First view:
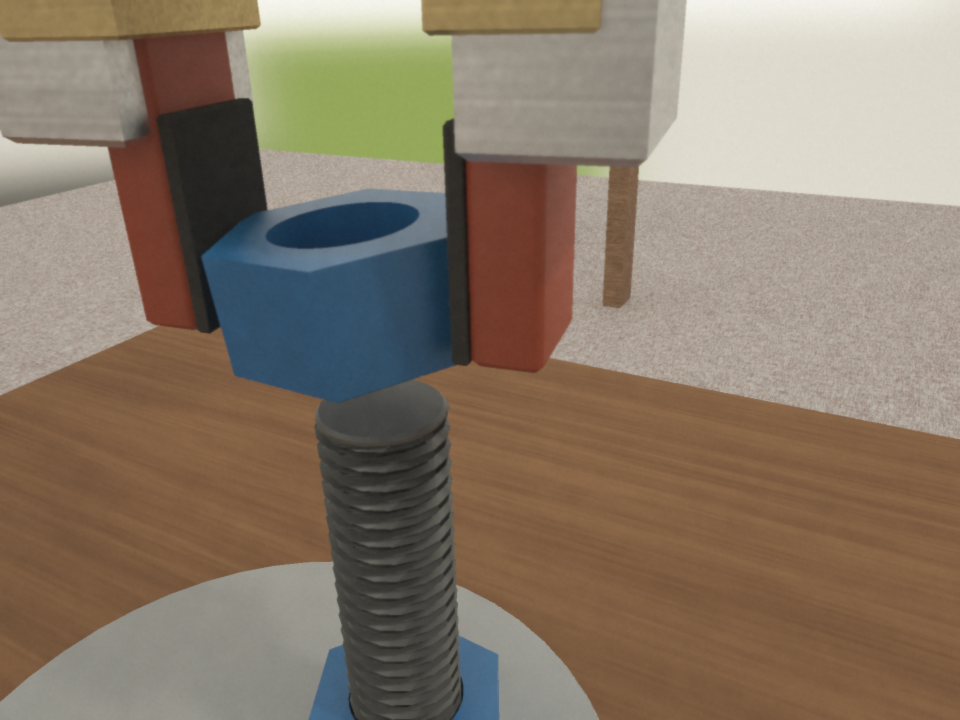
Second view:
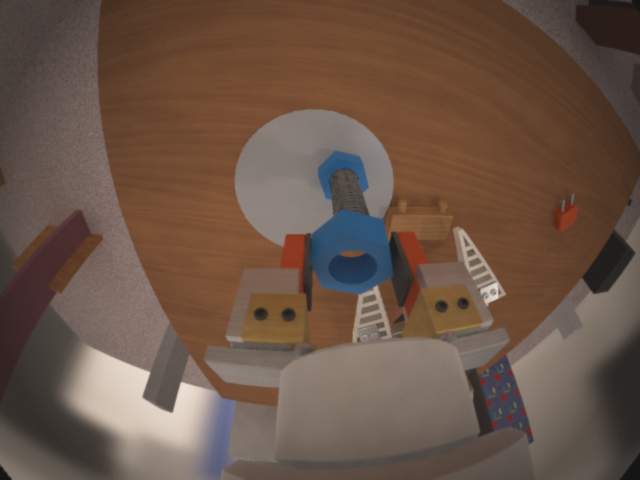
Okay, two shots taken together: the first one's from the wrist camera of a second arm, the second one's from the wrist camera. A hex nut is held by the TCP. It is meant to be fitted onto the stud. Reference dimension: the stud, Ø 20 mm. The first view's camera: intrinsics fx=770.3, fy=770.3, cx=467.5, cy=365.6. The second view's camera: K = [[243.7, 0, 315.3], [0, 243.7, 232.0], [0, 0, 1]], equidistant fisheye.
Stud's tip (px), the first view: (381, 405)
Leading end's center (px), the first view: (364, 339)
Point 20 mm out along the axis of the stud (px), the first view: (369, 273)
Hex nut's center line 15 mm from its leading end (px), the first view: (345, 238)
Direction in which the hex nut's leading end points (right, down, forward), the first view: [0.11, 0.89, 0.45]
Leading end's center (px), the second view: (351, 241)
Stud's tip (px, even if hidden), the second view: (354, 231)
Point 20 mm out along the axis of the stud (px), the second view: (359, 258)
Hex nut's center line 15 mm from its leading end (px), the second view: (352, 265)
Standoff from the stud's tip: 9.5 mm
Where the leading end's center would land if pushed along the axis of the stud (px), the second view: (349, 229)
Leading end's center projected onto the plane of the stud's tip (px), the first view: (370, 399)
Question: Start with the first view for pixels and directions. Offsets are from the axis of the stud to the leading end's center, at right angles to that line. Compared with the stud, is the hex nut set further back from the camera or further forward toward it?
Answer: Further back
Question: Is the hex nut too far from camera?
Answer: Yes
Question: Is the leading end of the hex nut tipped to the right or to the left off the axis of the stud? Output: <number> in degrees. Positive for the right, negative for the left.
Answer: 5
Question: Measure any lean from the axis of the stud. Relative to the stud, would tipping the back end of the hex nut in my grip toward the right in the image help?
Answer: Yes
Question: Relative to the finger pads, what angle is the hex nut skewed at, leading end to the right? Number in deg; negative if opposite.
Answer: 4
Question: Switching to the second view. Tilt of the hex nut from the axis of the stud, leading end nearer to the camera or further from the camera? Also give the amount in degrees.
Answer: Nearer, 2°
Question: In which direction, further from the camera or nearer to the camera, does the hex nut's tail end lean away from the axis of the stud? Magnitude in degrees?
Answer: Further, 2°
